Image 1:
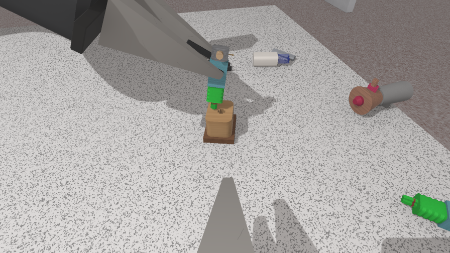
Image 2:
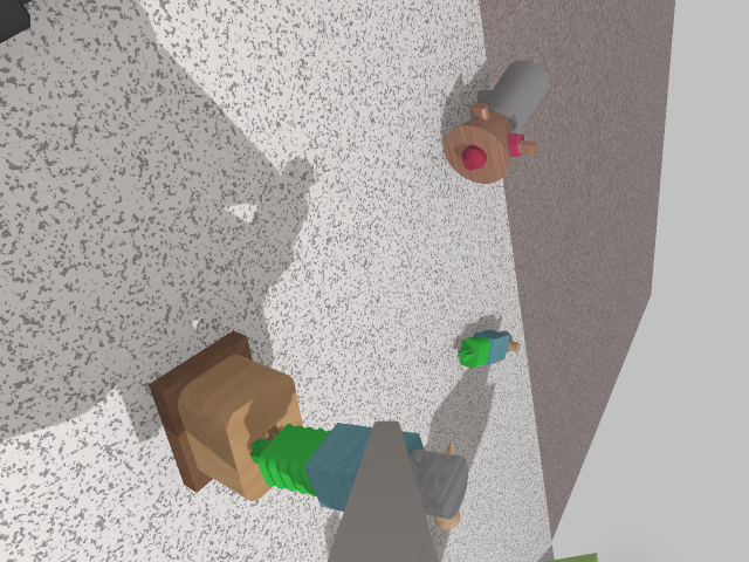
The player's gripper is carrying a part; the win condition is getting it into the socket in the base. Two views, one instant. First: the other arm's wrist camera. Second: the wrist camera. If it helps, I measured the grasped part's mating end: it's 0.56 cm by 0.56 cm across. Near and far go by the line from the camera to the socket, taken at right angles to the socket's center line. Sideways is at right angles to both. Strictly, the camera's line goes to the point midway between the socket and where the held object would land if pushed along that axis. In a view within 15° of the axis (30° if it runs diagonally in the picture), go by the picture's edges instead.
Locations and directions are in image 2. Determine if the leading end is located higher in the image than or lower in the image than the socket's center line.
Lower

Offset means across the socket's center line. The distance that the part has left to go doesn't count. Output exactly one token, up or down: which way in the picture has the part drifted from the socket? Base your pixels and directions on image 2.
down

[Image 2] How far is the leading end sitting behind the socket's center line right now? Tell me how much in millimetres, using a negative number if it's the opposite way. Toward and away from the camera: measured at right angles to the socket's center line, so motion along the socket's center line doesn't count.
-6

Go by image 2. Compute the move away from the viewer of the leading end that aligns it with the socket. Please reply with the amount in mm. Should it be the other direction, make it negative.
+6

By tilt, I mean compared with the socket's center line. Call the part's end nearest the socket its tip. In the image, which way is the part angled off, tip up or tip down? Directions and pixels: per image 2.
Tip down

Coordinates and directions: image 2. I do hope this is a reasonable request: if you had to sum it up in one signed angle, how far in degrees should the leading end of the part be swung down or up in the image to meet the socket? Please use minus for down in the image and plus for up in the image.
+12°
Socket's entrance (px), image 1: (221,111)
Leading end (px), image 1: (213,108)
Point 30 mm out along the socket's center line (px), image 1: (220,81)
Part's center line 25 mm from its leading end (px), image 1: (216,81)
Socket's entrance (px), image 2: (275,436)
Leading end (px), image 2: (256,450)
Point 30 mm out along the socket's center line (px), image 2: (370,484)
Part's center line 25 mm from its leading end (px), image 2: (340,465)
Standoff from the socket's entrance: 1 mm
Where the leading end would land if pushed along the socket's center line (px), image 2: (252,448)
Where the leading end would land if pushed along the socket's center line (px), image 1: (213,109)

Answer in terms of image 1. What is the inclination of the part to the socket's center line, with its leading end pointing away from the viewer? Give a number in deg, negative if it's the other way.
-10
